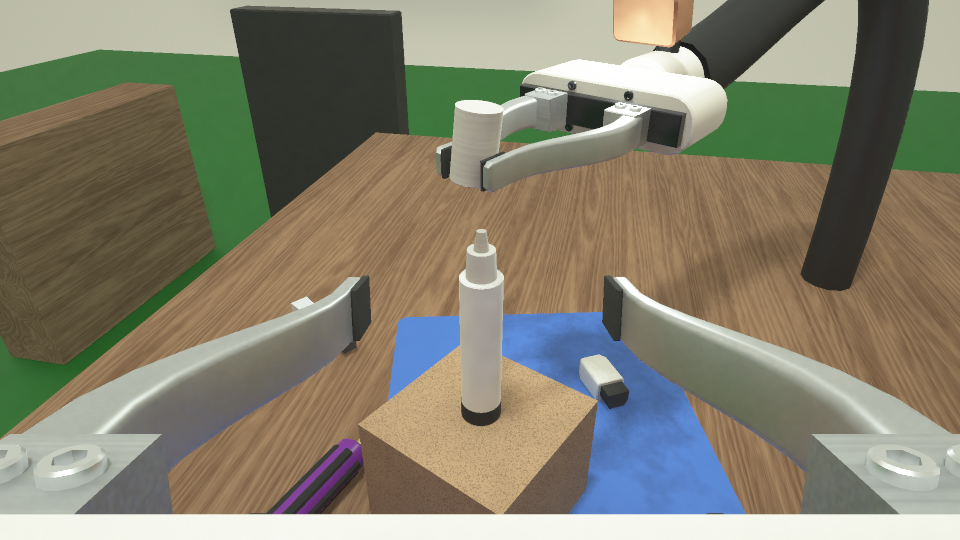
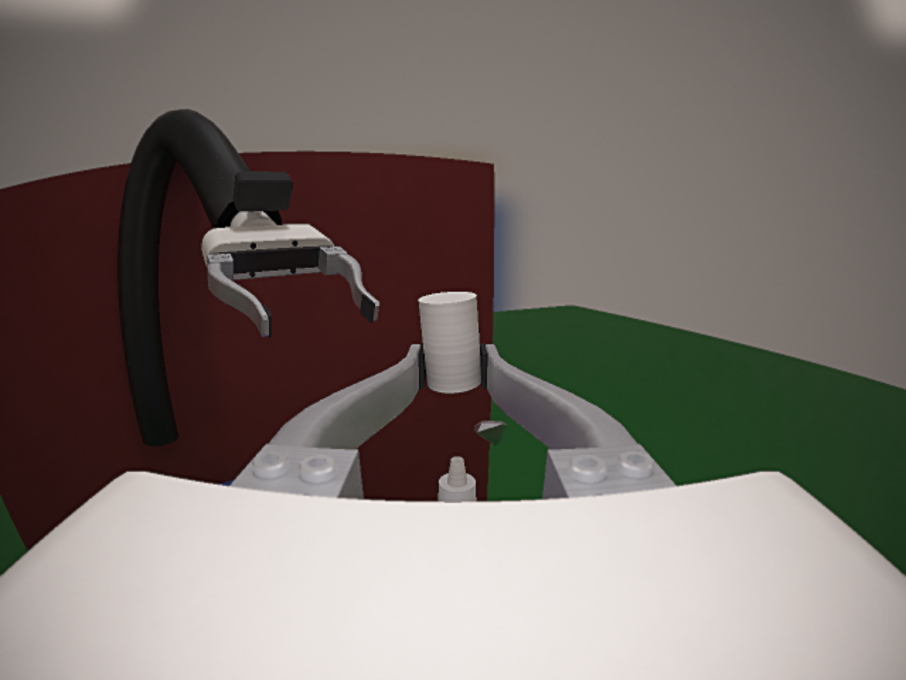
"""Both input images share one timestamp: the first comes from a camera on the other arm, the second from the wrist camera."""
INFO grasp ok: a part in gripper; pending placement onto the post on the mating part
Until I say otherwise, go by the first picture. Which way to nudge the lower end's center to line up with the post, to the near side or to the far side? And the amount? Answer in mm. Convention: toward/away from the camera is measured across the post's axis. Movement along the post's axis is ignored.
far side, 6.3 mm
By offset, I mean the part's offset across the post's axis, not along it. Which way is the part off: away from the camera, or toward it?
toward
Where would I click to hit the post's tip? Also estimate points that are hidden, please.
(481, 230)
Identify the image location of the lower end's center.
(472, 179)
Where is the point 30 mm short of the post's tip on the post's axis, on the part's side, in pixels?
(481, 169)
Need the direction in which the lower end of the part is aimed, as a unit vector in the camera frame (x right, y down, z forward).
[-0.11, 0.86, 0.51]
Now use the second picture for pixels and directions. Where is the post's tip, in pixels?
(457, 459)
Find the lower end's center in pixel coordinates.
(454, 382)
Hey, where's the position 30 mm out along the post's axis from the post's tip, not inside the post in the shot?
(457, 383)
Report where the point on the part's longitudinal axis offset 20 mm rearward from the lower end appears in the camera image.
(450, 328)
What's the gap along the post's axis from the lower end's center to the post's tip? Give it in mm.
27.8 mm
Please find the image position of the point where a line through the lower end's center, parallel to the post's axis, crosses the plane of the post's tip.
(454, 450)
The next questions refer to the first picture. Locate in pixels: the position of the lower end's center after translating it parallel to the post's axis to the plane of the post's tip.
(472, 237)
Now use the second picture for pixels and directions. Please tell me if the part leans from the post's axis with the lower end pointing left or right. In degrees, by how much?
right, 4°
